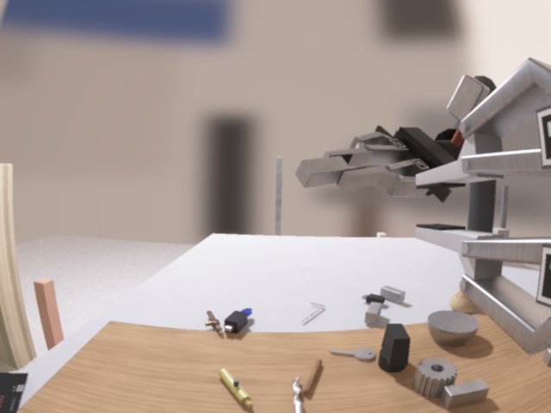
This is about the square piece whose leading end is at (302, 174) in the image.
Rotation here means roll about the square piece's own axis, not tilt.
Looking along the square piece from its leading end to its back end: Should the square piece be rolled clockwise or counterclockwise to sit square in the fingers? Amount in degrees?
6 degrees counterclockwise

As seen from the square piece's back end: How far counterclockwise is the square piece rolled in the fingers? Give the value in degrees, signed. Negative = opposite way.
6

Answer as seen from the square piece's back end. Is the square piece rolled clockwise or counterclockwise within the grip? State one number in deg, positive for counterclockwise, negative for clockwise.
6

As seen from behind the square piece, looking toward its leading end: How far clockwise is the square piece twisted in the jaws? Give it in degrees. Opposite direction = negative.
-6
